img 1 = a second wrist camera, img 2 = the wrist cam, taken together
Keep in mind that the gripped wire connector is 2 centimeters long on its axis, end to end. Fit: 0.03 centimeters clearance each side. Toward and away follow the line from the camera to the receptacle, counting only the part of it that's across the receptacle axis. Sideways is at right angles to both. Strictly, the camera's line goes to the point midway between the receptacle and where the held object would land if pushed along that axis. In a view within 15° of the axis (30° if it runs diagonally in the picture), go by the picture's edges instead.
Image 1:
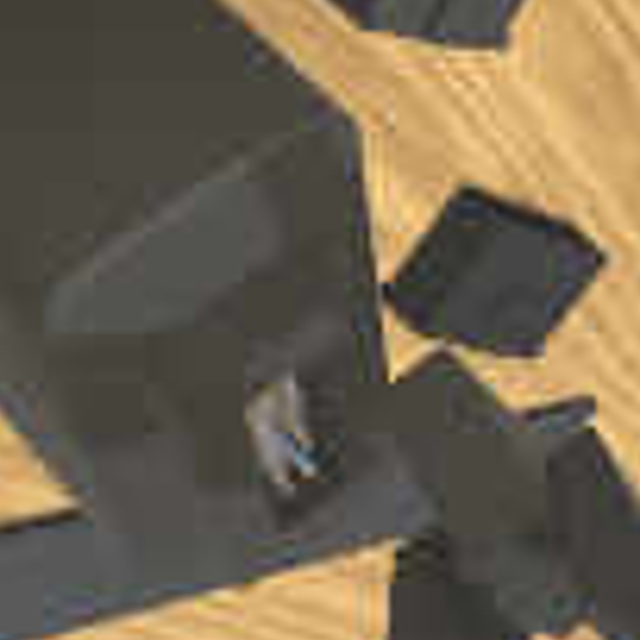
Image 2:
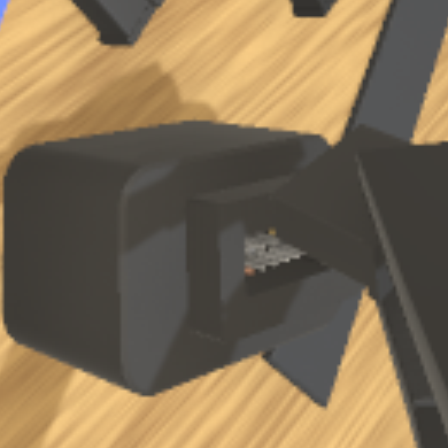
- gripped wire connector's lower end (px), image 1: [454, 413]
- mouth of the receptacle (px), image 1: [300, 448]
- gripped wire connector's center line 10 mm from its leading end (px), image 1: [503, 496]
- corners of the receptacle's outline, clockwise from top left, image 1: [245, 407], [326, 349], [349, 483], [278, 536]
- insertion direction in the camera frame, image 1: [-0.62, -0.66, 0.43]
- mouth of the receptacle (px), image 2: [294, 252]
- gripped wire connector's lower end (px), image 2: [320, 178]
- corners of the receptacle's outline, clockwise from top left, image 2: [243, 236], [337, 211], [340, 266], [246, 298]
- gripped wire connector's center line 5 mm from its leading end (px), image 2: [345, 189]
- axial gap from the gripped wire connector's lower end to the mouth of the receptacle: 7.3 mm
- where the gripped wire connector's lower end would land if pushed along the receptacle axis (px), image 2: [285, 172]
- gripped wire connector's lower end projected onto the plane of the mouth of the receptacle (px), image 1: [404, 364]
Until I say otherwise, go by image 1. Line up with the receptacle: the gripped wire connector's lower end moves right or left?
left
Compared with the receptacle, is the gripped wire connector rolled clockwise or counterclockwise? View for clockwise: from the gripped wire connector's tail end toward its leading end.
counterclockwise
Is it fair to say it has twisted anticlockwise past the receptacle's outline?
Yes
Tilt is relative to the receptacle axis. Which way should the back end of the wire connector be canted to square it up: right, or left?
It should be canted right.
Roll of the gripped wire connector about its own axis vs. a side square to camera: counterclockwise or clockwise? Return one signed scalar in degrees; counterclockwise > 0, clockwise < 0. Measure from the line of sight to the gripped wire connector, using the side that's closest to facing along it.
8
